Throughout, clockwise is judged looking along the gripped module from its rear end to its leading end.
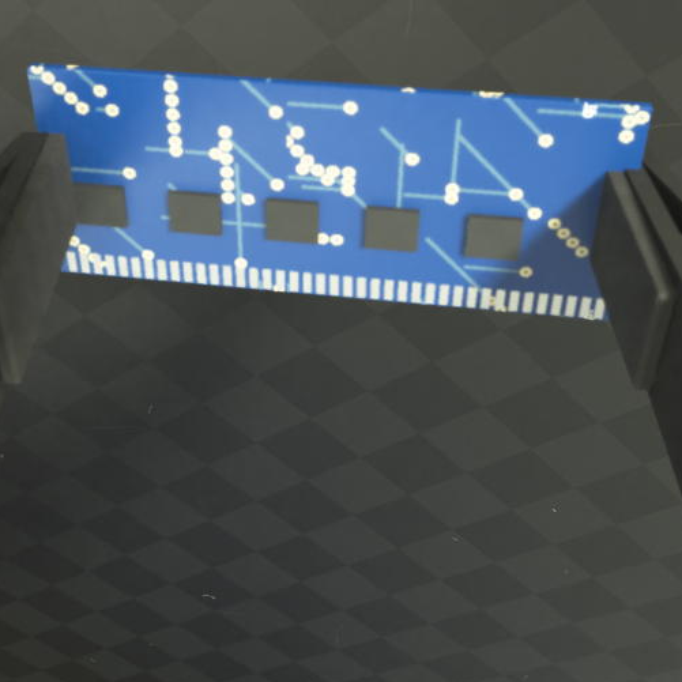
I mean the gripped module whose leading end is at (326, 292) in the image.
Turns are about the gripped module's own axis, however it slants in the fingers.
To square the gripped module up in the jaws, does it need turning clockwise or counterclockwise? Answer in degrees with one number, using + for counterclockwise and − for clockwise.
+7
